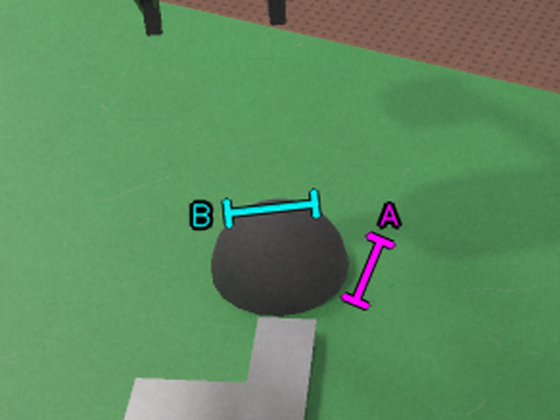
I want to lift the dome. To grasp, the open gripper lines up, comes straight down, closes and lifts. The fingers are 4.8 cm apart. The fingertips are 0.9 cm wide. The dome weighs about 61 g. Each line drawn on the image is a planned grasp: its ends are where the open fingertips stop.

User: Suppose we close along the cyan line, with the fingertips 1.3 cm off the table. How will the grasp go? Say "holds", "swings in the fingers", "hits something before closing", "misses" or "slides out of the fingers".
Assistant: slides out of the fingers
